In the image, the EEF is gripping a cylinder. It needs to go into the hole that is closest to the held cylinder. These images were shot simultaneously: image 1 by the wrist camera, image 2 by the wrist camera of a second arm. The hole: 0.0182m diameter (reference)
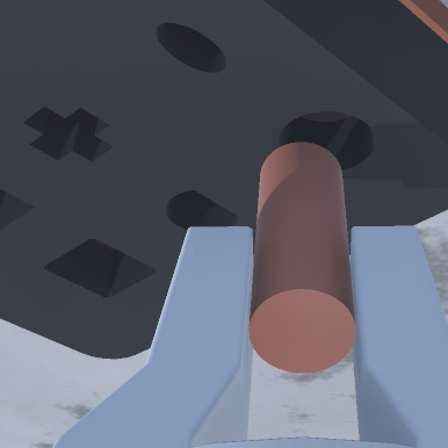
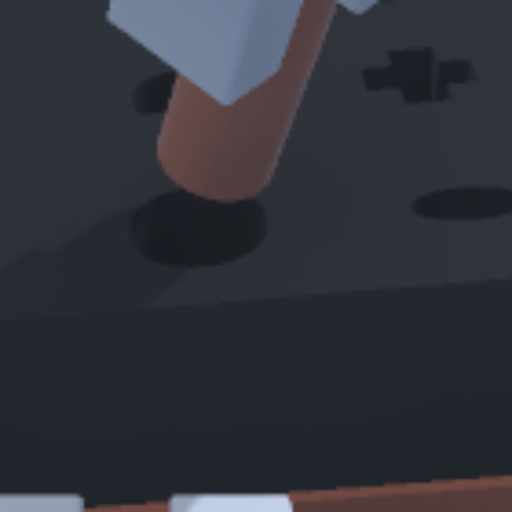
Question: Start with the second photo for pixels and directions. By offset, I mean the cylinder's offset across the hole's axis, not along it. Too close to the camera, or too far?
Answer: Too far.
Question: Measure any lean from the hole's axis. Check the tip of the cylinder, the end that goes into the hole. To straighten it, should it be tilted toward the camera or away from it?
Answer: Toward the camera
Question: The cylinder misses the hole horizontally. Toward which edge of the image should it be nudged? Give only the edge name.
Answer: left
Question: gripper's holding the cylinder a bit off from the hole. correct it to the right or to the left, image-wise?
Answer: to the left
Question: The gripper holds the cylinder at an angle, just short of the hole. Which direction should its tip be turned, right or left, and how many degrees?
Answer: Right, 15.9 degrees
